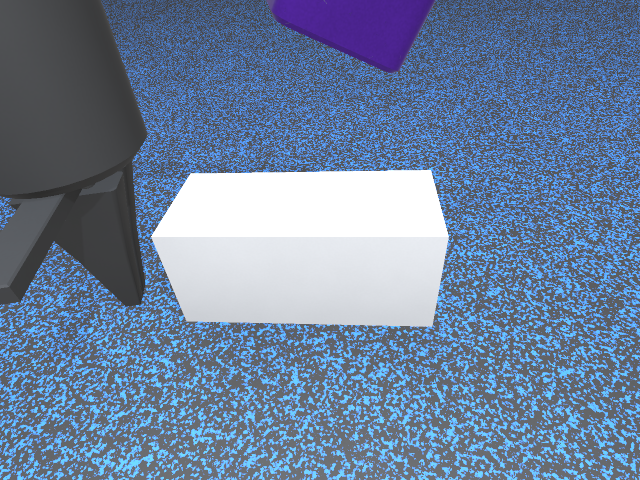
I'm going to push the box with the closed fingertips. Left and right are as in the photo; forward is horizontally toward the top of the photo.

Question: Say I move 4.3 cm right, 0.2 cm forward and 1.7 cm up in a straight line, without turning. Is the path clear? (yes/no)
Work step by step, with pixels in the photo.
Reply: Path of the gripper's tip: [136, 296] to [221, 261]
Height above the table: 1.2 cm to 2.9 cm
After 1.2 cm, a finger hits the box at [152, 236].
Answer: no
